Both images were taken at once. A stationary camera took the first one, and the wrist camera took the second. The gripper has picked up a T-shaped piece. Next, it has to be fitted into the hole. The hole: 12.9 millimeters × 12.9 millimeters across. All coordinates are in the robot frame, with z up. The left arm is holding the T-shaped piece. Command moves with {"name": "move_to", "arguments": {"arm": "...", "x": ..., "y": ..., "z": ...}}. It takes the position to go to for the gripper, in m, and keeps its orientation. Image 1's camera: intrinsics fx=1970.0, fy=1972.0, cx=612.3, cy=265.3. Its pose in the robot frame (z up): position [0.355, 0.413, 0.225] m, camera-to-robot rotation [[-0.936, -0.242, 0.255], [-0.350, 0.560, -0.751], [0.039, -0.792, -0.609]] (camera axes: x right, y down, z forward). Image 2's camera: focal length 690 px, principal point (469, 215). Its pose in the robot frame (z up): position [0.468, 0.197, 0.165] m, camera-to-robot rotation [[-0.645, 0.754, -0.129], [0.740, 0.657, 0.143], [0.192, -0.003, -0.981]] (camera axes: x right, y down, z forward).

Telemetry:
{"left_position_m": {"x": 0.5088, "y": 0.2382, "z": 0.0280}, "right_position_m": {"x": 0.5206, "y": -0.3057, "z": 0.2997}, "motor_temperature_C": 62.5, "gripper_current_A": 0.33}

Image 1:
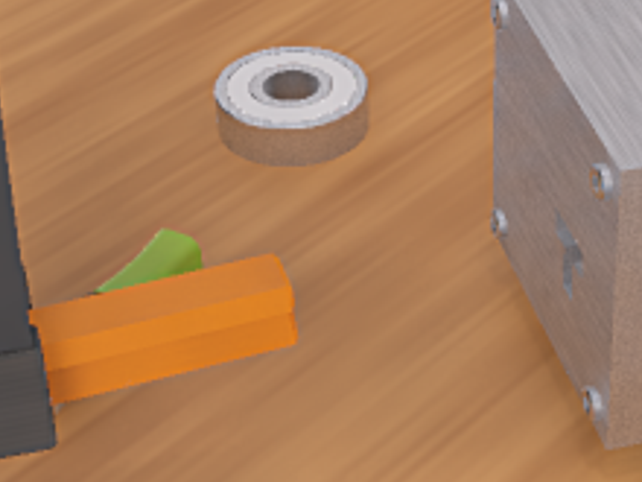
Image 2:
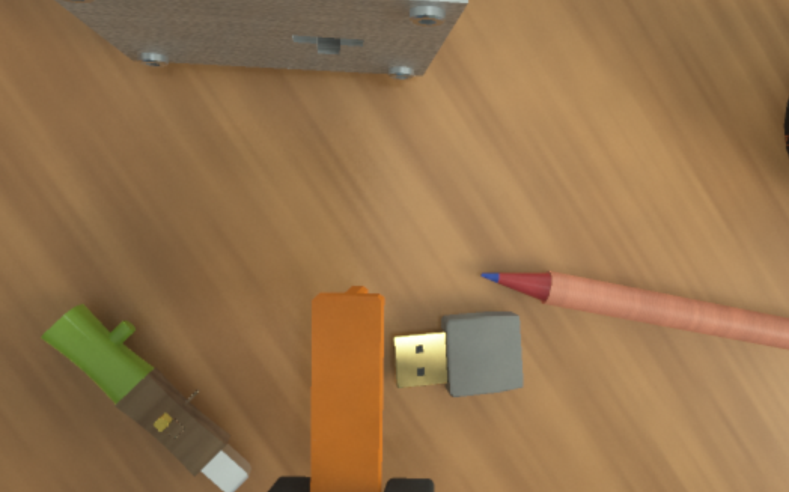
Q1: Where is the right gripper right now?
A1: {"x": 0.5206, "y": -0.3057, "z": 0.2997}
